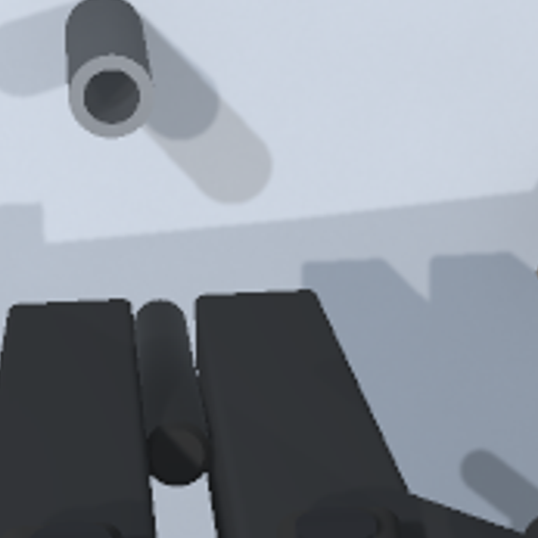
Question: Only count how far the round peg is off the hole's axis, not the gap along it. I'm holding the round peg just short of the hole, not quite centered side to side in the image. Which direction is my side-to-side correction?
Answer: Leftward.
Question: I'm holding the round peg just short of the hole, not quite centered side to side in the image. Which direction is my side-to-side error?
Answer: Rightward.
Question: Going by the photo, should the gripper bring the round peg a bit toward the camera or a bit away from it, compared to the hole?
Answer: A bit toward the camera, 8.0 mm.
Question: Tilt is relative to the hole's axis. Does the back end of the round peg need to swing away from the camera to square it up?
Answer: Yes
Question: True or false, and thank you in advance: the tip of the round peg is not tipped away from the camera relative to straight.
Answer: False
